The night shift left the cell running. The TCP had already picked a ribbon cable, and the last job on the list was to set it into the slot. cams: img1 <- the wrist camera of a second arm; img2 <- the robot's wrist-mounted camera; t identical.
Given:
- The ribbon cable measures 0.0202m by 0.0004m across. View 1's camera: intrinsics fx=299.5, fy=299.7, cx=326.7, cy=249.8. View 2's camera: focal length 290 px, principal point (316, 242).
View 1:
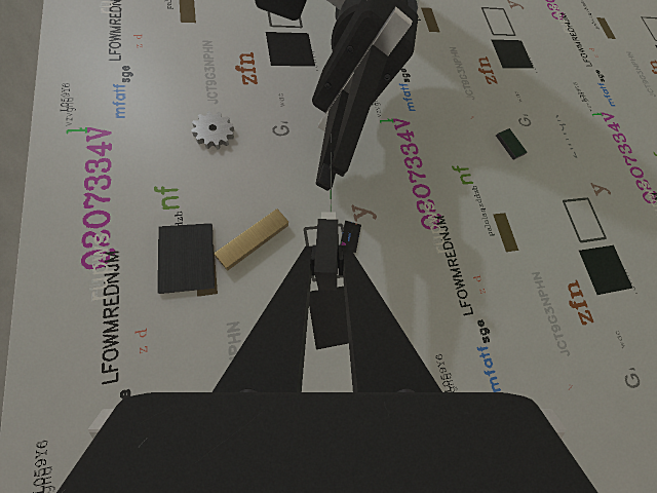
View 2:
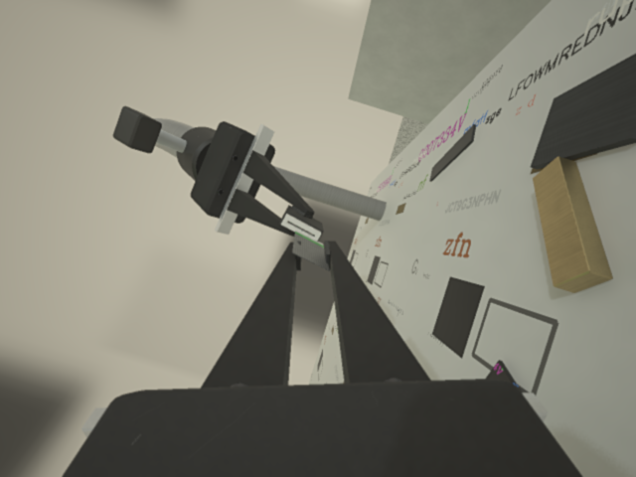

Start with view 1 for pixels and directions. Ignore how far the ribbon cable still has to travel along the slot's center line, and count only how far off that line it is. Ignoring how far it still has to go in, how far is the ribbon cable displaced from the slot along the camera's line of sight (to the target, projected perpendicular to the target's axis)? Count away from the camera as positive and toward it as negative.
+6.2 mm
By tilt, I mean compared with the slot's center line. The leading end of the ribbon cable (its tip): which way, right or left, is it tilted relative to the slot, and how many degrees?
Right, 2°
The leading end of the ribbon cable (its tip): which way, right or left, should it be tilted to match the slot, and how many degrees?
Left, 2°
